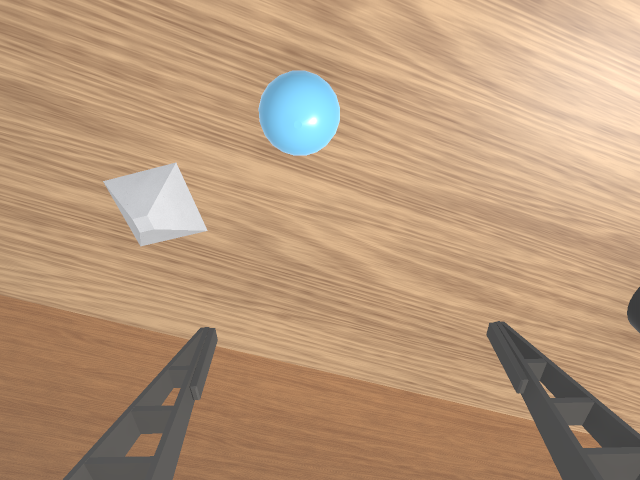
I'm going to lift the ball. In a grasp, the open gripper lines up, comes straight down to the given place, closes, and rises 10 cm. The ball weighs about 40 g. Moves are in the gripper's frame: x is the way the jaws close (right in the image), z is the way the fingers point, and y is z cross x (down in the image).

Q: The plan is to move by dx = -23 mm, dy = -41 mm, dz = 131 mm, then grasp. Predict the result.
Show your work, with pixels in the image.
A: Open fingertips: (216, 122) and (377, 118)
Their height above the table: 43 mm
Way in: clear.
The fingers overlap it by 7 mm from their tips.
They meet a corner or a slope.
That's too steep for friction to hold.
Answer: It slips out of the fingers as they lift.
